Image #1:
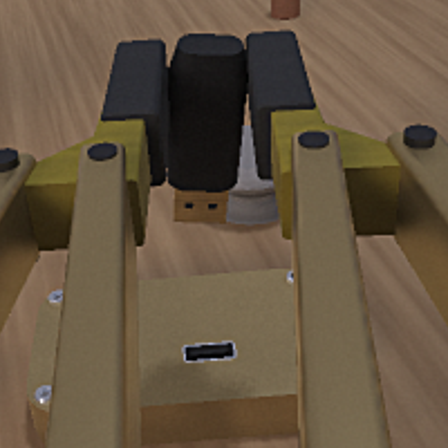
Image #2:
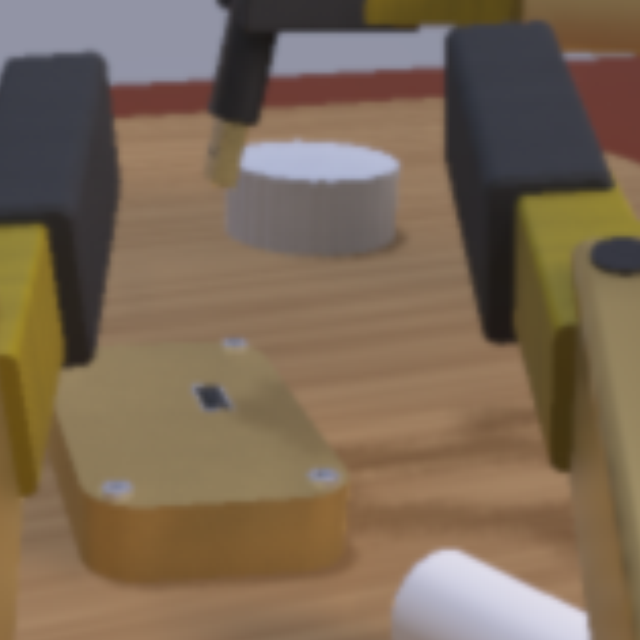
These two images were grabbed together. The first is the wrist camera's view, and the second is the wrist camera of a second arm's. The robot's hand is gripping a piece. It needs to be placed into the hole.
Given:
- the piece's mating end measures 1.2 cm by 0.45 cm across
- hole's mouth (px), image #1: (209, 351)
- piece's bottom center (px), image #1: (199, 216)
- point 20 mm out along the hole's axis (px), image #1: (204, 293)
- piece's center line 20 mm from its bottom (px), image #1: (203, 152)
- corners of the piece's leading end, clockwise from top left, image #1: (173, 208), (225, 210), (225, 224), (173, 222)
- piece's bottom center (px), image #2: (218, 182)
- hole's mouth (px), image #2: (212, 397)
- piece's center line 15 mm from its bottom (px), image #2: (235, 103)
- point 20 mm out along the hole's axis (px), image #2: (215, 300)
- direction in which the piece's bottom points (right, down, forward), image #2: [-0.21, 0.96, 0.18]
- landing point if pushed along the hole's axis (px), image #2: (211, 397)
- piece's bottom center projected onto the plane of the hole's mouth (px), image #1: (209, 351)
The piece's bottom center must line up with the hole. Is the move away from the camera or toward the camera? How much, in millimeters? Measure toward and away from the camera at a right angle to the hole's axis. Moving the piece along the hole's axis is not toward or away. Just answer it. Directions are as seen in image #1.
0.1 mm toward
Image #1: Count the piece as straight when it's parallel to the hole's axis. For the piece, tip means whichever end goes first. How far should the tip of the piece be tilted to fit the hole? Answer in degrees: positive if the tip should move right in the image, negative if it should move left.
+5°
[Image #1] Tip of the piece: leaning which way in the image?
Left
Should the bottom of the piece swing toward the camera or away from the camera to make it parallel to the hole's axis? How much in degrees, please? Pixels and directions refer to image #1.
12 deg toward
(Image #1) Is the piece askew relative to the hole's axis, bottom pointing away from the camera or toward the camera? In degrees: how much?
12 deg away
